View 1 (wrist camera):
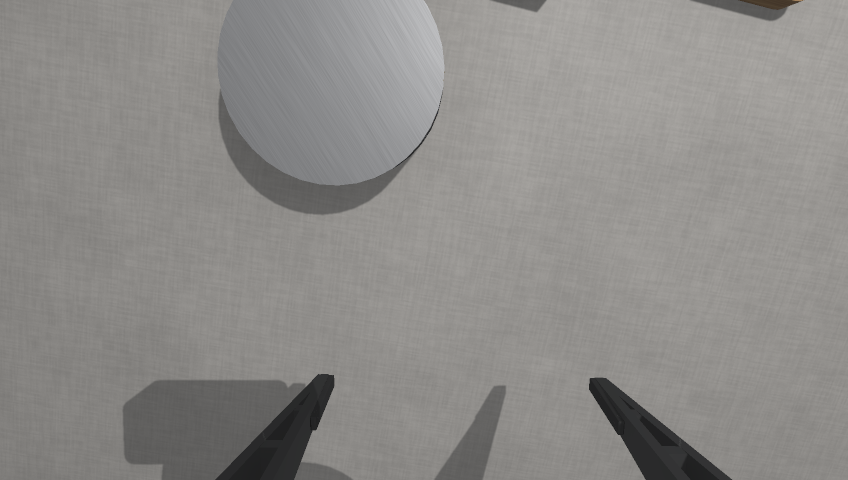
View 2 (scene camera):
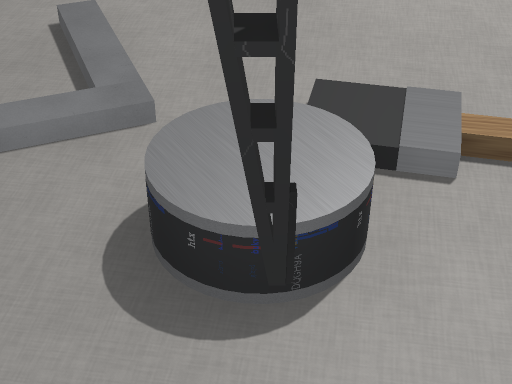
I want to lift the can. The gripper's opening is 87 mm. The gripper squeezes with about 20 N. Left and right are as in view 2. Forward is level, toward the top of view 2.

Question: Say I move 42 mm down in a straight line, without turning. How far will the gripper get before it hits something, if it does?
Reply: All the way
